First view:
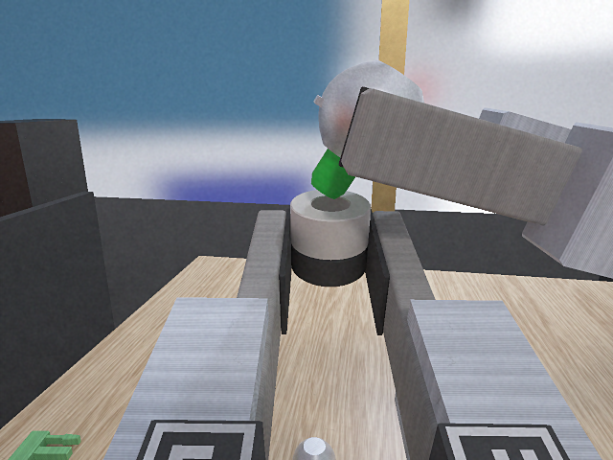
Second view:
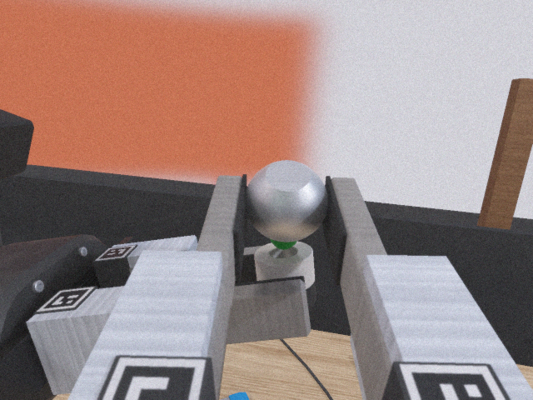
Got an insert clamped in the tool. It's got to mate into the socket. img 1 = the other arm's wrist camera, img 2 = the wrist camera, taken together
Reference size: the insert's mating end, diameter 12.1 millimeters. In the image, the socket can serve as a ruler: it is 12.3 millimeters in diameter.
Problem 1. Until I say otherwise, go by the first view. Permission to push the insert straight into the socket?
Not yet. Swing the insert's rear end 31° left and 9° toward the camera, pivoting on its tip. Shift the insert 2 mm right. Then push it straight in.
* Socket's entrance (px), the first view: (330, 203)
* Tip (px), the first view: (323, 190)
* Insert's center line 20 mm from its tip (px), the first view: (359, 135)
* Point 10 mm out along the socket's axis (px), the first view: (331, 173)
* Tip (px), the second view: (283, 241)
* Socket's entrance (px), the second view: (283, 251)
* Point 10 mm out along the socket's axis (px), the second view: (281, 230)
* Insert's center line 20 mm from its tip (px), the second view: (285, 211)
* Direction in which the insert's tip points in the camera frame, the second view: [0.00, 0.67, 0.74]
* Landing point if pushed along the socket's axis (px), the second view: (284, 249)
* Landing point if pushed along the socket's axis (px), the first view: (323, 202)
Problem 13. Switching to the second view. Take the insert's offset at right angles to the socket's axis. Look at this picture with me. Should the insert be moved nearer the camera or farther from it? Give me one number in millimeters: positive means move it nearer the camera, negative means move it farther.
+2 mm
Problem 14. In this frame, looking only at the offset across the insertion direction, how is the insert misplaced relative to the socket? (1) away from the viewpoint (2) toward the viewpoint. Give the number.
1
